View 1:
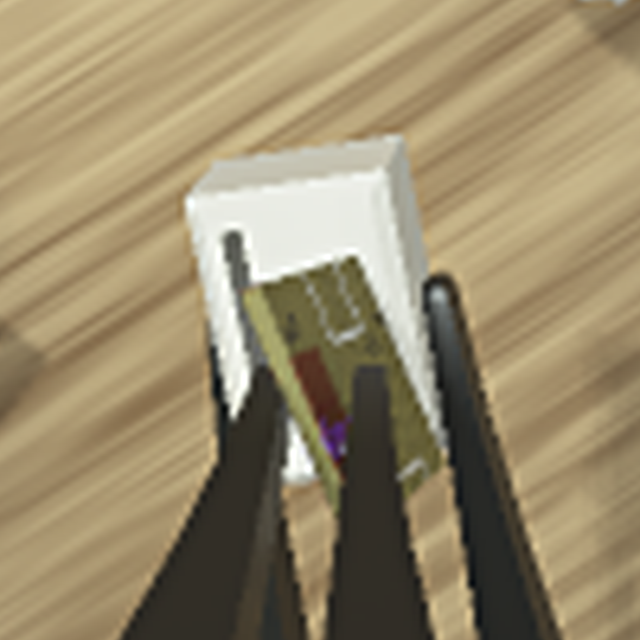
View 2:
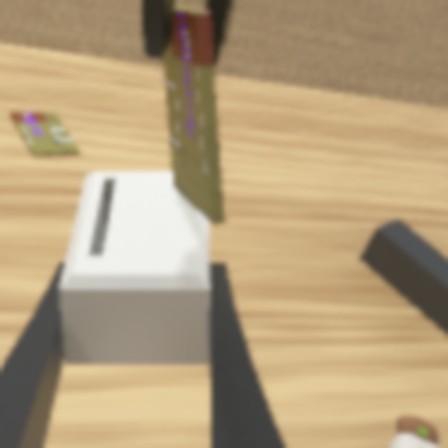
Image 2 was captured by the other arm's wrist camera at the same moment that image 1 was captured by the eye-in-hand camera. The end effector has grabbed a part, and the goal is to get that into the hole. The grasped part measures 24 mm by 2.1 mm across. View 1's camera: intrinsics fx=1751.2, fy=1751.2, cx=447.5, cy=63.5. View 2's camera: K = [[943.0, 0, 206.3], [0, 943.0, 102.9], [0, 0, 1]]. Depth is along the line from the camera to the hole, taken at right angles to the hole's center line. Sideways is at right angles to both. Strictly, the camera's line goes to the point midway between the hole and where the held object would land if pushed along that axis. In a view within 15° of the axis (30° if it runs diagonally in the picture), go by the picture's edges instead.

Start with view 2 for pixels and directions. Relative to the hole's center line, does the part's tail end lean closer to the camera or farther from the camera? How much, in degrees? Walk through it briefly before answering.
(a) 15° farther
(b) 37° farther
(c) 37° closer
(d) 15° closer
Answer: If it were straight, the part would be seen about 59° from end-on
It's seen about 74° from end-on
Its tail end leans 74 - 59 = 15° farther from the camera, so its leading end points closer to the camera
So: a
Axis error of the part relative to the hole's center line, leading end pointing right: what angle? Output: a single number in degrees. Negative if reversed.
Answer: +3
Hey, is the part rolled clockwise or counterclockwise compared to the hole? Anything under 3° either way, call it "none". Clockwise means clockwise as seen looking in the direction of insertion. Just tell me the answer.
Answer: Counterclockwise
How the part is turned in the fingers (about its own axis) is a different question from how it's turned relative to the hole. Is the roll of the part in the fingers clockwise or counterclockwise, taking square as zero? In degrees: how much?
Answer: Counterclockwise, 25°
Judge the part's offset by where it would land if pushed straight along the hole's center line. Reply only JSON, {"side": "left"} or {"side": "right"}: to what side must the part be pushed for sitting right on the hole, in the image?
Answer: {"side": "left"}
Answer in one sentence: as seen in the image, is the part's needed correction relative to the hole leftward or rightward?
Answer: Its needed correction is leftward.
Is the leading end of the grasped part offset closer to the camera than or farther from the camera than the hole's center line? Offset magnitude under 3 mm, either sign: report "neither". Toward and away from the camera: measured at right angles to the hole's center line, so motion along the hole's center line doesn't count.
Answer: Closer
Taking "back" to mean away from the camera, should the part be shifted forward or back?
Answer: back
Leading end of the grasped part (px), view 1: x=393, y=361
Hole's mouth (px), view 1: x=252, y=336
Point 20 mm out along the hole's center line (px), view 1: x=207, y=412
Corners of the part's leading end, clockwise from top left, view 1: x=339, y=261, x=356, y=253, x=447, y=462, x=429, y=470
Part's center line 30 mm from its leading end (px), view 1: x=308, y=409
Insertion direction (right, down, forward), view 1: [0.11, -0.23, 0.97]
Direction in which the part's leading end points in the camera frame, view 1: [0.22, 0.02, 0.97]
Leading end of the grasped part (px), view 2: x=197, y=205
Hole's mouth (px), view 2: x=103, y=214
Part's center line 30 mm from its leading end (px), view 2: x=183, y=20
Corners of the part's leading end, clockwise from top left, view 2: x=172, y=188, x=184, y=187, x=225, y=224, x=212, y=226
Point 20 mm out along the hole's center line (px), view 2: x=97, y=106
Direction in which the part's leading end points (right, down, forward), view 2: [0.07, 0.98, 0.17]
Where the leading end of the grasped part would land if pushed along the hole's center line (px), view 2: x=197, y=225
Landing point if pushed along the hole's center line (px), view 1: x=398, y=347
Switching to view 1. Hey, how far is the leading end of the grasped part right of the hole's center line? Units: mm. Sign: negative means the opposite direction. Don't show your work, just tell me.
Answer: +14.9
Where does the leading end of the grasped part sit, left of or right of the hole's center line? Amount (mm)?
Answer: Right, 14.9 mm
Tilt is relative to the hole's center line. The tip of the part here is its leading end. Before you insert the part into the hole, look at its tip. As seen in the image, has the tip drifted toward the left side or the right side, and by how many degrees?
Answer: The right side, 12 degrees
